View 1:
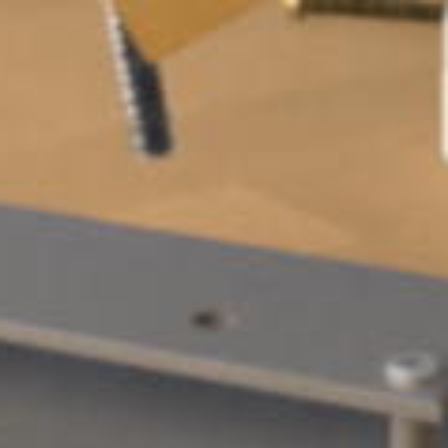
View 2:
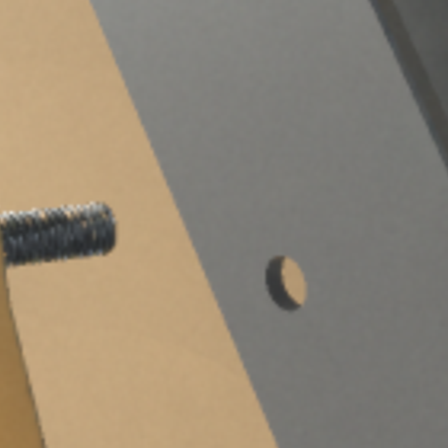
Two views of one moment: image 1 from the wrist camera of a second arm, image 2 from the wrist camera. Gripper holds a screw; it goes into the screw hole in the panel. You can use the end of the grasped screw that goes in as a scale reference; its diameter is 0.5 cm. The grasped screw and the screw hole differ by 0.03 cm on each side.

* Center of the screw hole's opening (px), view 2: (285, 283)
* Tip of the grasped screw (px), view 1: (155, 153)
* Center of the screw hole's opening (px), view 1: (213, 319)
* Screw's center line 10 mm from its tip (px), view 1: (140, 75)
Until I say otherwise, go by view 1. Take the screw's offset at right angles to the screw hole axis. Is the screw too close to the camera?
No.
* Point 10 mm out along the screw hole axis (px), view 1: (213, 241)
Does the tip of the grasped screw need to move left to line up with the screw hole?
No
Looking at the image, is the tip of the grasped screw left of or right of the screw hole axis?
Left
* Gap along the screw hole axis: 19 mm
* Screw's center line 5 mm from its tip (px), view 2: (56, 234)
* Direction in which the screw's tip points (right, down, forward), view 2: [0.94, -0.11, 0.34]
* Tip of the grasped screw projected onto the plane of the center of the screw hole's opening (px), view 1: (157, 300)
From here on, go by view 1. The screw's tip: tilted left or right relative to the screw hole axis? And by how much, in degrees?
Right, 9.6 degrees
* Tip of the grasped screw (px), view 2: (105, 228)
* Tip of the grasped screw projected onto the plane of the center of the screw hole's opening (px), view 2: (263, 187)
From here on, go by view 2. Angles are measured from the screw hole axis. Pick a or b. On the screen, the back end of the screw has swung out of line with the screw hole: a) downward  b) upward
b
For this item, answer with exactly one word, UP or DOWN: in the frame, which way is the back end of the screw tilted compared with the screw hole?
UP
